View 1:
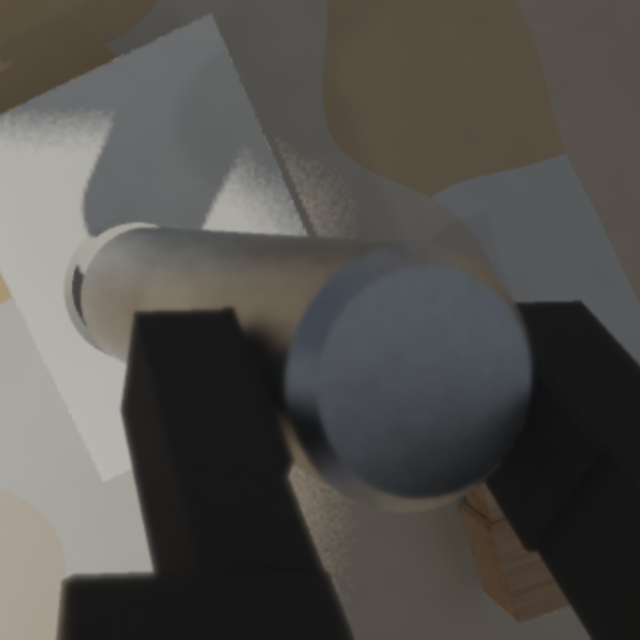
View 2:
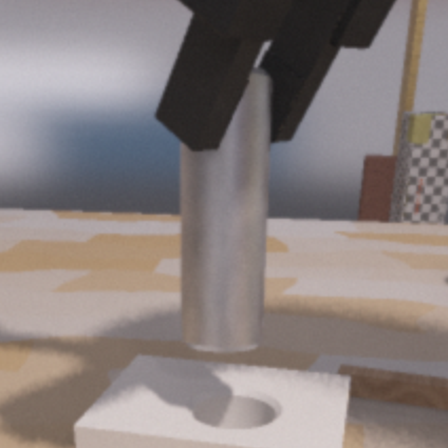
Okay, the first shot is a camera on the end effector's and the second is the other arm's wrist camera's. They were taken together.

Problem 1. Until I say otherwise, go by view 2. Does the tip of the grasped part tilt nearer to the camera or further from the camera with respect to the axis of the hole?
Nearer
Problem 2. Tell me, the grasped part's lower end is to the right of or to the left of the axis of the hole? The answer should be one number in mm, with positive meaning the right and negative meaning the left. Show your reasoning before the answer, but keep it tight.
Tip at (222, 344), hole at (234, 407)
Gap along the axis ≈ 22.5 mm
Pushed straight in, it lands at (220, 408)
Its miss has a component of 13.6 px to the left
Scale that way ≈ 2.99 px/mm
Offset = 13.6 / 2.99 = 4.5 mm
So: -4.5
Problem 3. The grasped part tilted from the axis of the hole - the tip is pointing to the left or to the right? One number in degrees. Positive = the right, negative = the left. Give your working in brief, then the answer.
Tip at (222, 344)
50 mm back along its center line: (224, 178)
If it were straight, that would be at (225, 179)
The difference has a component of 0.9 px to the left
At about 3.45 px/mm, that's 0.9 / 3.45 = 0.3 mm
Its rear end leans asin(0.3 / 50) = 0° that way
So: 0
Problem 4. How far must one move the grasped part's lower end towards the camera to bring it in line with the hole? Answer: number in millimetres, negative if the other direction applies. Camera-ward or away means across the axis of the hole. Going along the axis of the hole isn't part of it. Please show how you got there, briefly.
View 2: tip at (222, 344), hole at (234, 407)
View 1: tip at (145, 295), hole at (138, 288)
Let g be the gap along the axis, d the offset away from view 2's camera, and s the offset to the right in view 2
s ≈ -4.5 mm
In view 2 it looks 19.9 mm out along the axis: 0.9 g + 0.43 d = 19.9
In view 1 it looks 0.0 mm across the axis (down is positive): -0.99 d + 0.17 s = 0.0
Solving: g = 22.5 mm, d = -0.8 mm
So: -0.8
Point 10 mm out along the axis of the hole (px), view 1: (148, 297)
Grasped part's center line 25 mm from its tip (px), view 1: (198, 311)
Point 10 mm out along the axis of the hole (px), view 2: (235, 380)
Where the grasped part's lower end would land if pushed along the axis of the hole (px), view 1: (122, 274)
